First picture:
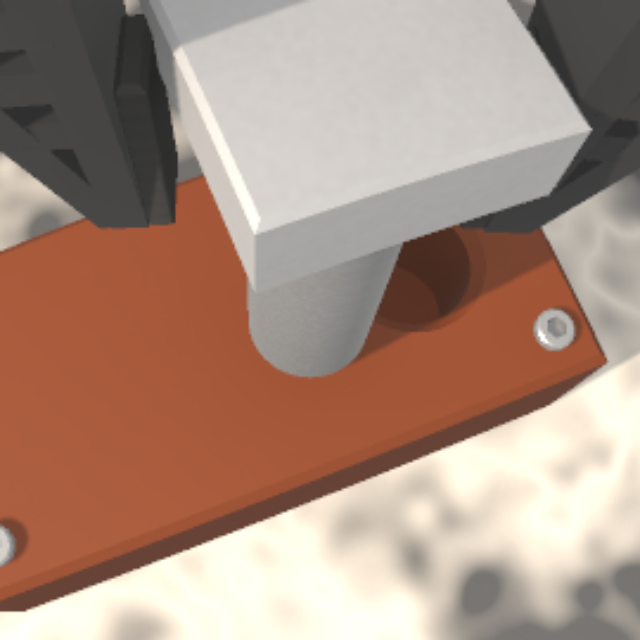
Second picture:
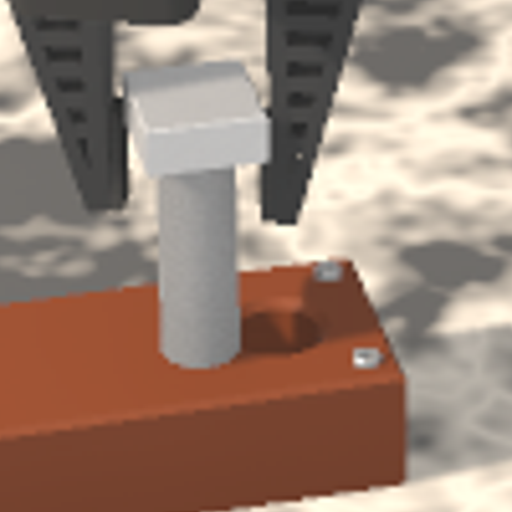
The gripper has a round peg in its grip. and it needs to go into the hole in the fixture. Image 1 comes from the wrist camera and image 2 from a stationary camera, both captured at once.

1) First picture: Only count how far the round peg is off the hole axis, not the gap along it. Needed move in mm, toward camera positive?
-10.9 mm
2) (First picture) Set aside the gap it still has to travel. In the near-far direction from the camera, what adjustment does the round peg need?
Move it farther from the camera.
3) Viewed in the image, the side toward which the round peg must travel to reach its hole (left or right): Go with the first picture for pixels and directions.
Right
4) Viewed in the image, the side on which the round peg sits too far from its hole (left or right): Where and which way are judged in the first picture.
Left
